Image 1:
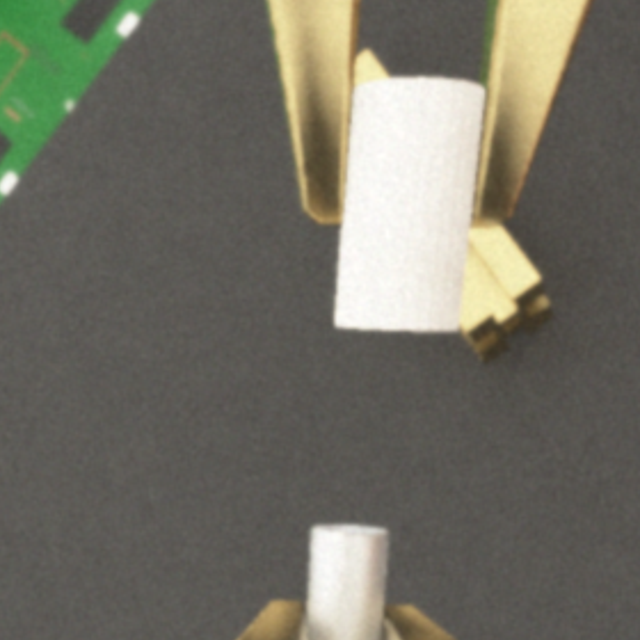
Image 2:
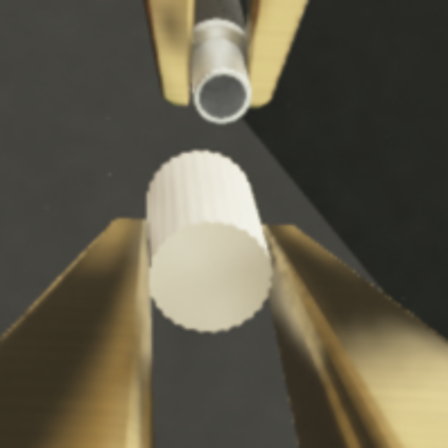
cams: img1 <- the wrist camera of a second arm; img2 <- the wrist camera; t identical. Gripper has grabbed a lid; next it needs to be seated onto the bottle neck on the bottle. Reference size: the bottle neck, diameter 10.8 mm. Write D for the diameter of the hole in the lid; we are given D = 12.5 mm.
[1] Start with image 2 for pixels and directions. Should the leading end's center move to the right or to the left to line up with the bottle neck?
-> right
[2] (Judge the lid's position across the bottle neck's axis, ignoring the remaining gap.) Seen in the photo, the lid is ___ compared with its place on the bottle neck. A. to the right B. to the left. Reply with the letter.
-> B
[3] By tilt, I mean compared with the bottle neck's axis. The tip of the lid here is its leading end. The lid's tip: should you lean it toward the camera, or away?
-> toward
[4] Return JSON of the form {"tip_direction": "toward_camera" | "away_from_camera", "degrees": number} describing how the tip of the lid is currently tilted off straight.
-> {"tip_direction": "away_from_camera", "degrees": 6}
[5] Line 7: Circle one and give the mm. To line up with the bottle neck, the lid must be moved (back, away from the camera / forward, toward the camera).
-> Forward, toward the camera, 5.9 mm
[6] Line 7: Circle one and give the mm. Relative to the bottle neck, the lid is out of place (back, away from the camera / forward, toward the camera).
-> Back, away from the camera, 5.9 mm
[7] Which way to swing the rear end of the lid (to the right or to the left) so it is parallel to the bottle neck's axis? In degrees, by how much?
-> left, 1°
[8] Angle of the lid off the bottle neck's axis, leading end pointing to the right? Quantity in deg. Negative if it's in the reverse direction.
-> -1
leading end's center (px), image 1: (396, 327)
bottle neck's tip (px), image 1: (350, 529)
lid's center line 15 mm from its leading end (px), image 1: (407, 211)
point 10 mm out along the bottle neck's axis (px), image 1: (355, 457)
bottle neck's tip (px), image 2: (222, 96)
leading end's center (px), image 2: (198, 199)
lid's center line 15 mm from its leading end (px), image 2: (203, 236)
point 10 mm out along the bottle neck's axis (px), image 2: (226, 118)
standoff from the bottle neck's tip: 28.1 mm
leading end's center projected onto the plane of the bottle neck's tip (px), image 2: (191, 131)
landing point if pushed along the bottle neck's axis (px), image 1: (381, 525)
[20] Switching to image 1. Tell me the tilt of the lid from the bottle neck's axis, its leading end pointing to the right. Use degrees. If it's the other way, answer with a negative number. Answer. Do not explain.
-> -1
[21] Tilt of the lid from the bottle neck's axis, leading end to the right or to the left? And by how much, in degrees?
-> left, 1°
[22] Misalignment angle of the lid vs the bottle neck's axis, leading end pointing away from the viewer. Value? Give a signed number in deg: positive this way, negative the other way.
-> 6
